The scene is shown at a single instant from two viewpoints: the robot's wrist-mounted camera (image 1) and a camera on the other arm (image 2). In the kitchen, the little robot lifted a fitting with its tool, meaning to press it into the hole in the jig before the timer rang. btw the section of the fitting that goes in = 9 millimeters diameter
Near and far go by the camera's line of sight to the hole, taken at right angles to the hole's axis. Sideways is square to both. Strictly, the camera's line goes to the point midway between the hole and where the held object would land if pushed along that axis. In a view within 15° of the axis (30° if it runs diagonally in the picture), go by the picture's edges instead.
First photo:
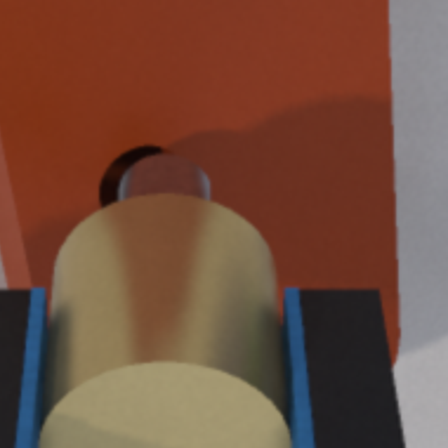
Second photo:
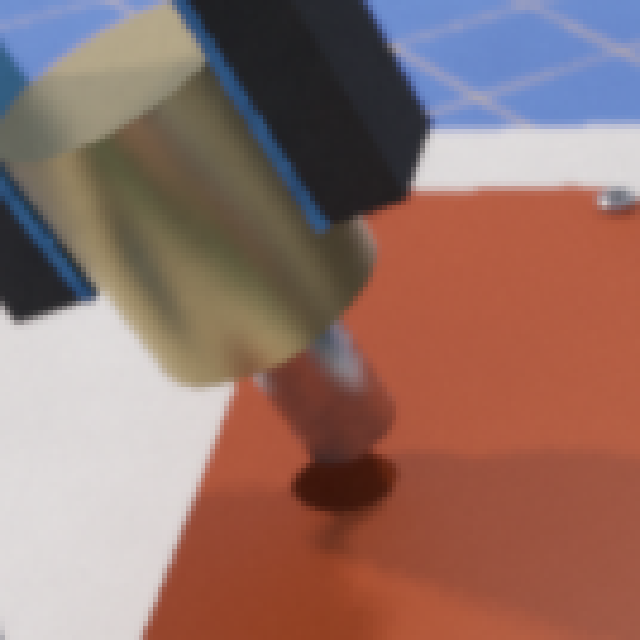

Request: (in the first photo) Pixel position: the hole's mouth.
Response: (142, 187)
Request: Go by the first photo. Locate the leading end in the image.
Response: (165, 189)
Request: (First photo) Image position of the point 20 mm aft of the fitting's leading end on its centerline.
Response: (165, 325)
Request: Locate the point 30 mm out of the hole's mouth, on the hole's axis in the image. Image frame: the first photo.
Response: (256, 347)
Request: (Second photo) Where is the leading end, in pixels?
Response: (353, 429)
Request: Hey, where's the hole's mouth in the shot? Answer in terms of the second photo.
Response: (345, 480)
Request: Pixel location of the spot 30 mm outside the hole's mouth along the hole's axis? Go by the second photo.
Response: (286, 159)
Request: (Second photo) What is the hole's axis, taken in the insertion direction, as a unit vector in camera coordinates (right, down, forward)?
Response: [0.05, 0.76, 0.65]
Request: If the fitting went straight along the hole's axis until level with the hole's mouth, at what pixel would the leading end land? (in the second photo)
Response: (360, 469)
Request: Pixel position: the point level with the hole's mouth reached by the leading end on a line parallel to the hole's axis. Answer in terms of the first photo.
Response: (150, 170)
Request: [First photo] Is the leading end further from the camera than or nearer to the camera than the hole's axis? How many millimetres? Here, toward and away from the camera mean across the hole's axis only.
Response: 1.0 mm nearer
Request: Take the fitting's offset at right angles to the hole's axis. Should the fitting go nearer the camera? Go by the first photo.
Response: No
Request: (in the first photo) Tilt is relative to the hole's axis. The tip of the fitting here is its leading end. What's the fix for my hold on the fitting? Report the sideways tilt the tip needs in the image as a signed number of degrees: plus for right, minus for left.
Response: -20.5°
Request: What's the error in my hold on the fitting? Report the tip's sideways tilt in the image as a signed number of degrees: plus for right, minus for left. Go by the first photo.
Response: 20.5°
